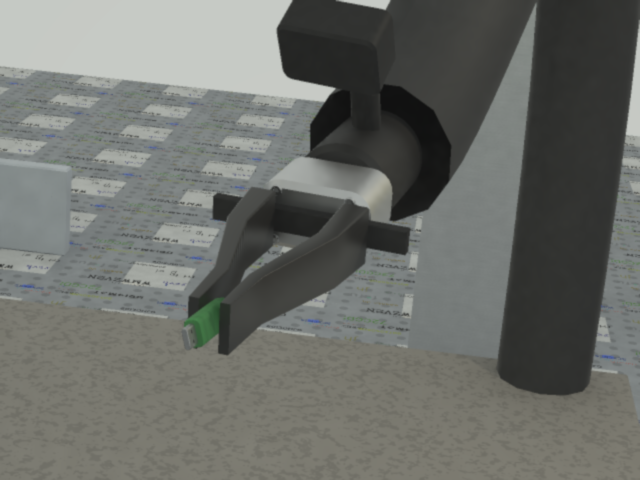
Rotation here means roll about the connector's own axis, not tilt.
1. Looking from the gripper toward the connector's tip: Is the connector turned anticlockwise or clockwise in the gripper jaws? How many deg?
Clockwise, 17 degrees

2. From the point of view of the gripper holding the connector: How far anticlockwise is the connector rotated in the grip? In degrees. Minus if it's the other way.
-17

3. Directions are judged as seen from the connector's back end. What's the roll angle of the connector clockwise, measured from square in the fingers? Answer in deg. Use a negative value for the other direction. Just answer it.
17

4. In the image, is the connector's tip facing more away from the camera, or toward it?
Toward

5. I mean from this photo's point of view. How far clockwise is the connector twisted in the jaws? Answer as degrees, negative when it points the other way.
-17
